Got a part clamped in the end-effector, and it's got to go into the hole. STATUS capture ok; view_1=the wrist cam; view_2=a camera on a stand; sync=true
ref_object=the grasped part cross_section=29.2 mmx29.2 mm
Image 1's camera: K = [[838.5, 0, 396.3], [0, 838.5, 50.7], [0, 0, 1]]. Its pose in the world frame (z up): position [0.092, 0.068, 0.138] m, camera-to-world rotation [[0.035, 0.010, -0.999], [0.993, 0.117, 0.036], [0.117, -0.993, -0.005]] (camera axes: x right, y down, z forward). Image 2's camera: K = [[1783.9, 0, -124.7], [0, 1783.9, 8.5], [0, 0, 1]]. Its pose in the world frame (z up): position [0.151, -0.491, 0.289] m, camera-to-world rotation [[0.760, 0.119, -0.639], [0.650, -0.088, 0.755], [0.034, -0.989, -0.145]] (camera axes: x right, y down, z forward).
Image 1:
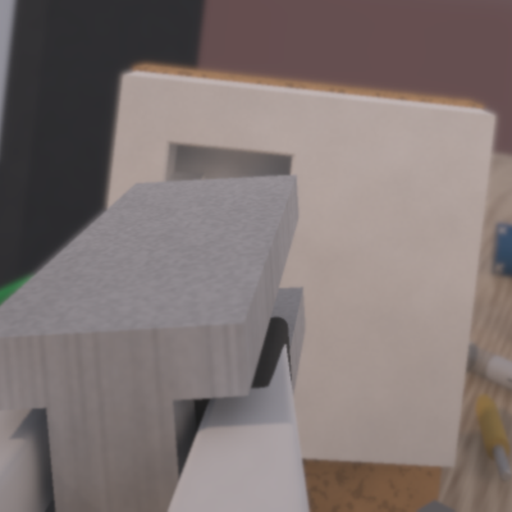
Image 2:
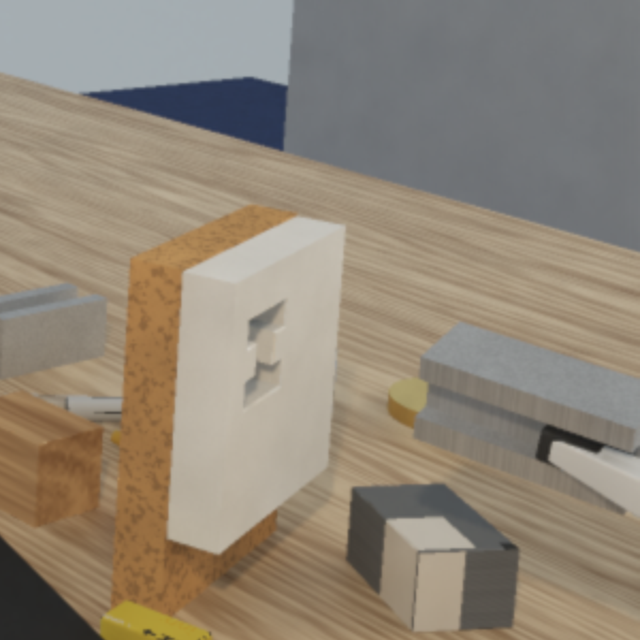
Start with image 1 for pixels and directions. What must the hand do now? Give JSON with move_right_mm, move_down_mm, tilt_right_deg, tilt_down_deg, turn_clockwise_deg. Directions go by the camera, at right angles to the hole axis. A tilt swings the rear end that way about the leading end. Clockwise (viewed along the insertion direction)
{"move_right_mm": -4.3, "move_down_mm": 3.3, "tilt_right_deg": 5, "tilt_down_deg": -4, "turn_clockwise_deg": 10}

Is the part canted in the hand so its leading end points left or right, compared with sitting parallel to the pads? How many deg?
1° left

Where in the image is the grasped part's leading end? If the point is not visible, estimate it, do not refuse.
[221, 256]

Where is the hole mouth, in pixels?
[224, 210]

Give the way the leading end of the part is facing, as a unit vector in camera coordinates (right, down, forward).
[-0.03, -0.09, 1.00]

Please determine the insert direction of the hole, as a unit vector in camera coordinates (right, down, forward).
[-0.12, -0.02, 0.99]

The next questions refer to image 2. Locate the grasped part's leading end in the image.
[436, 379]

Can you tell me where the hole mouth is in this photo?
[265, 354]

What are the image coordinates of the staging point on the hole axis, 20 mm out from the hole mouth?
[322, 367]

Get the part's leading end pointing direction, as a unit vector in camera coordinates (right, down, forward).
[-0.76, -0.20, 0.62]

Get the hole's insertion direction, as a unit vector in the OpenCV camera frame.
[-0.81, -0.11, 0.57]

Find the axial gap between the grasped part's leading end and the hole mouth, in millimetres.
56

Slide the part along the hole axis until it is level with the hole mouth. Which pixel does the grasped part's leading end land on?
[271, 340]

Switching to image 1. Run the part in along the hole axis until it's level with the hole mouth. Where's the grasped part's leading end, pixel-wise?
[241, 197]
